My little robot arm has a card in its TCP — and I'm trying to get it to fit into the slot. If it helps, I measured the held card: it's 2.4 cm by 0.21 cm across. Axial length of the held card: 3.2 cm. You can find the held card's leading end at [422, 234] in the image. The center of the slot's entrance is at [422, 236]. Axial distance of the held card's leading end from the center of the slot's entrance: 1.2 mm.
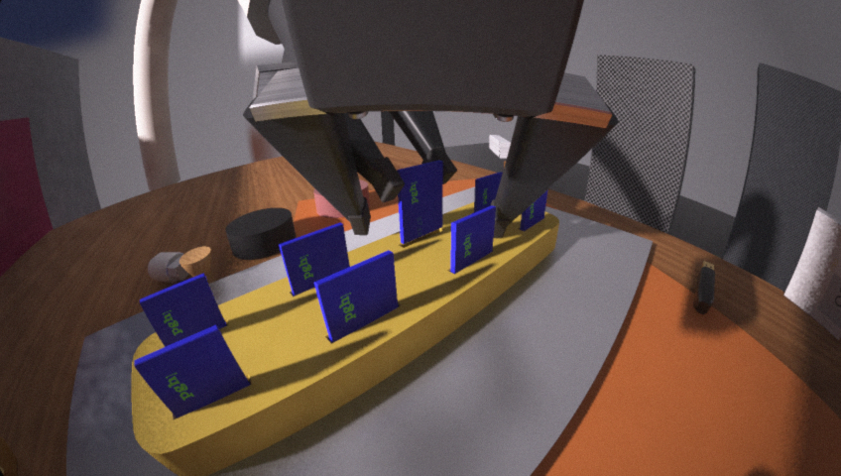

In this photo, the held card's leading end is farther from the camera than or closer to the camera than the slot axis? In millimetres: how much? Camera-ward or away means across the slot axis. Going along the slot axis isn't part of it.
0 mm

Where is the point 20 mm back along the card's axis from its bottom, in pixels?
[421, 192]

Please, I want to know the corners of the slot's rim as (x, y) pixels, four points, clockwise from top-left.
[399, 245], [439, 227], [443, 229], [403, 247]

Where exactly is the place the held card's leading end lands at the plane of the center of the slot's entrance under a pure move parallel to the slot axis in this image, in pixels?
[422, 237]
